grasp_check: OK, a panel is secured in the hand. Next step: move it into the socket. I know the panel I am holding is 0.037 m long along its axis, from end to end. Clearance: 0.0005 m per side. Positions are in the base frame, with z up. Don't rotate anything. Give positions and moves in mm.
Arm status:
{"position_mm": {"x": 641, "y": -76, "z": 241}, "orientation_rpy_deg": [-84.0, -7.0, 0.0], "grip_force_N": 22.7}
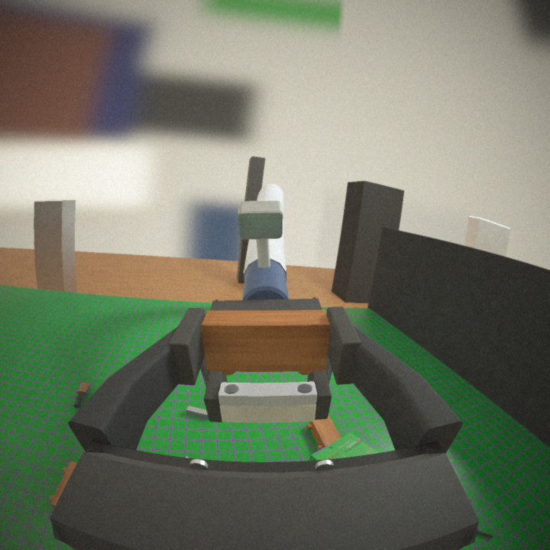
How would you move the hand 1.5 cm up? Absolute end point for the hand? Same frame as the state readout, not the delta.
{"x": 641, "y": -76, "z": 256}
